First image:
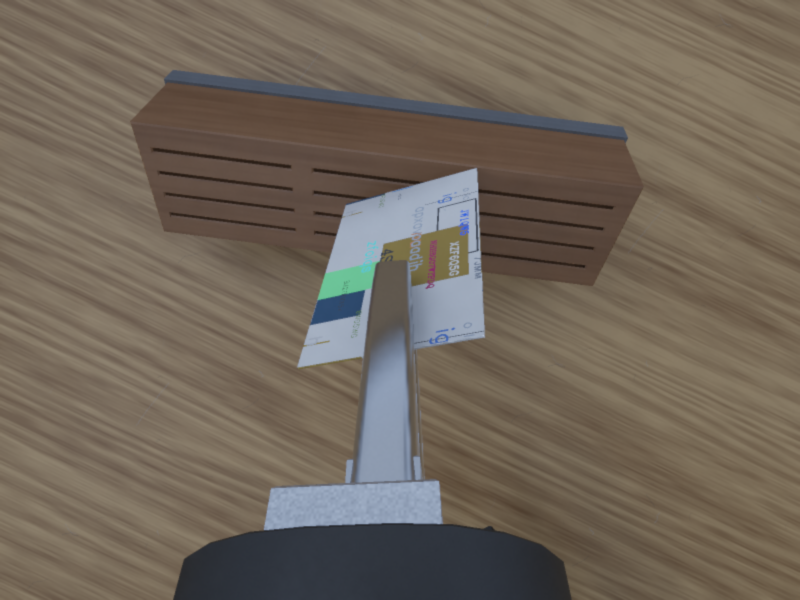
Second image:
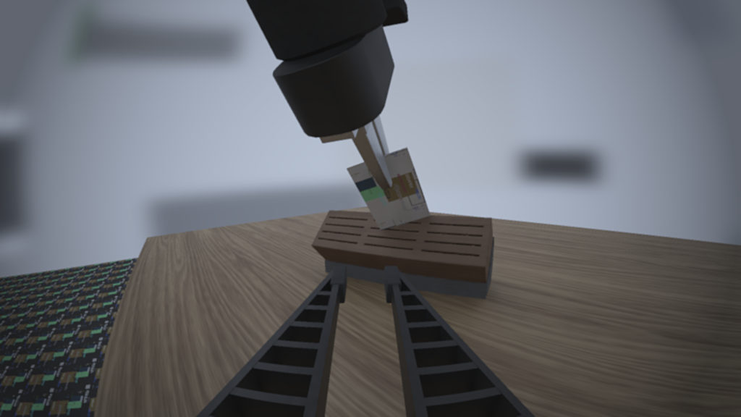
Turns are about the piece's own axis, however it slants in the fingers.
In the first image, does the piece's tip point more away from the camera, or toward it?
Away

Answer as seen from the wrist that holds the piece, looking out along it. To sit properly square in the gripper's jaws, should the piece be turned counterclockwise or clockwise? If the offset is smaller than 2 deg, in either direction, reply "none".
Clockwise

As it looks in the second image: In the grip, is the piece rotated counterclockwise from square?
Yes
